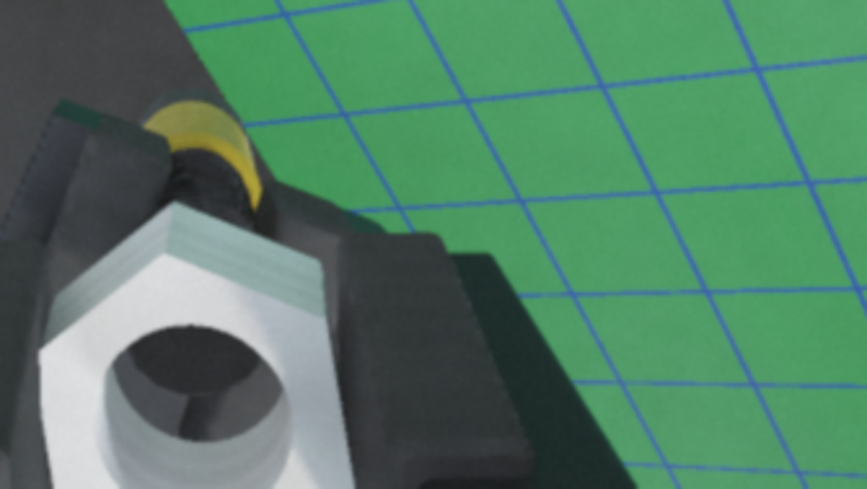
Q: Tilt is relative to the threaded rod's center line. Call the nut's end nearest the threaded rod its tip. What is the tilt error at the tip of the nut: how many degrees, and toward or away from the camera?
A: 7° toward the camera
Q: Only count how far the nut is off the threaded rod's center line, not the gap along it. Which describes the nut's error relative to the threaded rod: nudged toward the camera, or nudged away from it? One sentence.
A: It's nudged away from the camera.
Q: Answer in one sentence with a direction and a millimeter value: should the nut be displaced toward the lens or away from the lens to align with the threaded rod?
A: It should be displaced 1.5 mm toward the lens.
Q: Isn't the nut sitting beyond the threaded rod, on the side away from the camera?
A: Yes
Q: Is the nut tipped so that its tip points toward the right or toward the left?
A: Its tip points toward the right.
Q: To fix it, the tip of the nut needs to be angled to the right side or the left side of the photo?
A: It needs to be angled to the left side.
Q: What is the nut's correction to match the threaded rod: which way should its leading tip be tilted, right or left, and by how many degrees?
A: Left, 4 degrees
